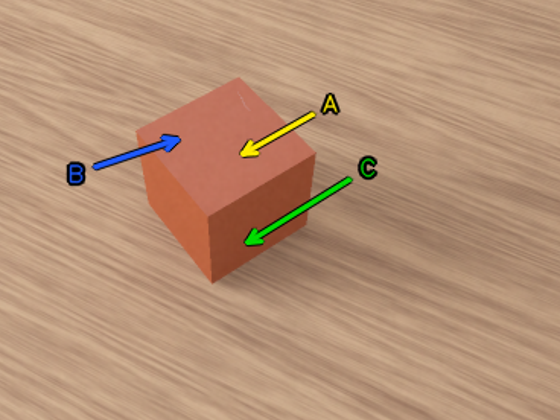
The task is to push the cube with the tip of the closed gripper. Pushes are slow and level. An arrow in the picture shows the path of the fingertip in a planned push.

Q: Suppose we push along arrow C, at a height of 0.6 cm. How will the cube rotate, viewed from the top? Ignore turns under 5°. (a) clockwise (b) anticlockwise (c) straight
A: a
